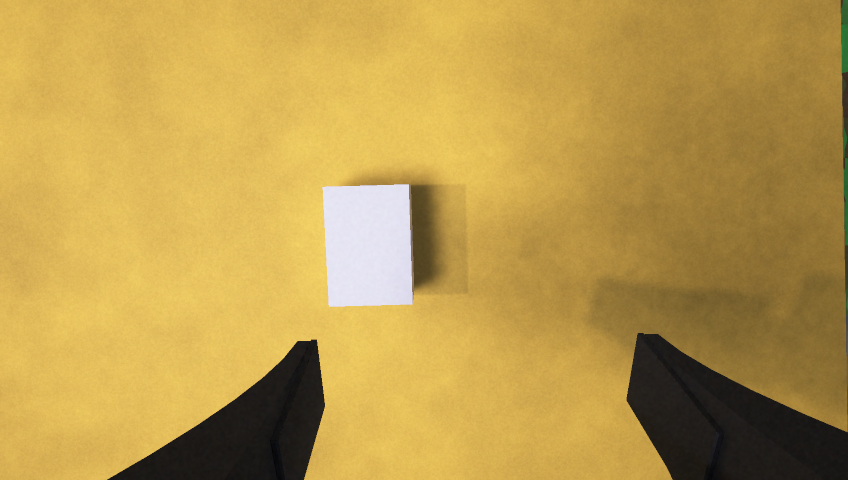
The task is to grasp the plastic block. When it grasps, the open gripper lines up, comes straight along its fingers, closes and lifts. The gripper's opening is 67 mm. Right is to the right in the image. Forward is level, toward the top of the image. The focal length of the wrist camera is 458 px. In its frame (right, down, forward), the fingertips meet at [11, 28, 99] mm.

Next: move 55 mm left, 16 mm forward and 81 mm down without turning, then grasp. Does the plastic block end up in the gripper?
No.

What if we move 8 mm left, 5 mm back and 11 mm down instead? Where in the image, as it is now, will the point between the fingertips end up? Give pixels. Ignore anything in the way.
[437, 373]

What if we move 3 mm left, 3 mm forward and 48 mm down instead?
[451, 301]
